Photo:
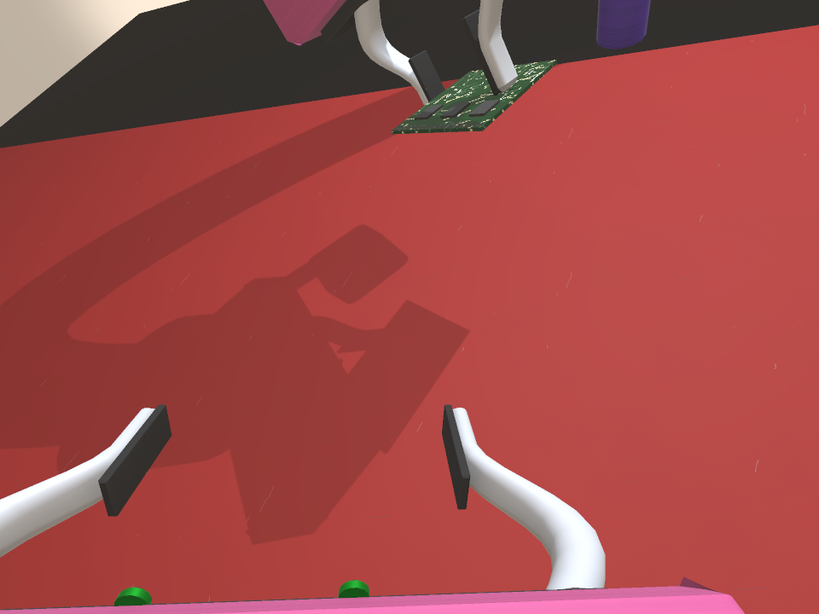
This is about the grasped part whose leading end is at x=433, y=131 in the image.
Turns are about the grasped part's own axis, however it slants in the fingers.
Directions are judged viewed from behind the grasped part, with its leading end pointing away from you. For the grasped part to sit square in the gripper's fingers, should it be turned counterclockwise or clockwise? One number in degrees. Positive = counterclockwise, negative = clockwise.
-19
